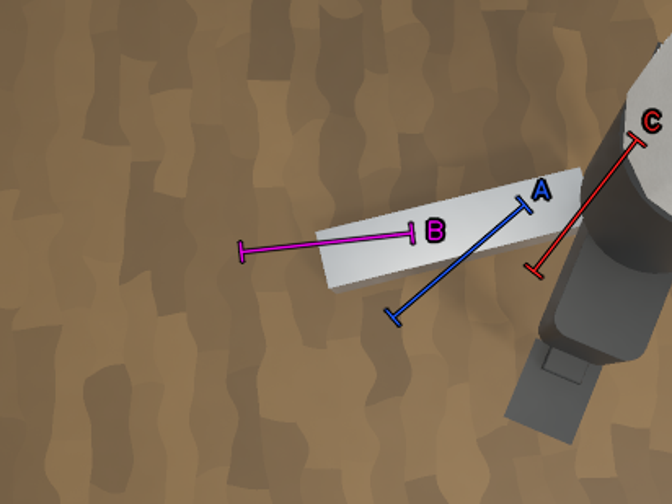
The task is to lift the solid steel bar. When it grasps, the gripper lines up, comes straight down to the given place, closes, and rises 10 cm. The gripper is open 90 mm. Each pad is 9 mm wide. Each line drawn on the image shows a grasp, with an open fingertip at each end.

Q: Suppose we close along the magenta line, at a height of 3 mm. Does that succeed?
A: No.
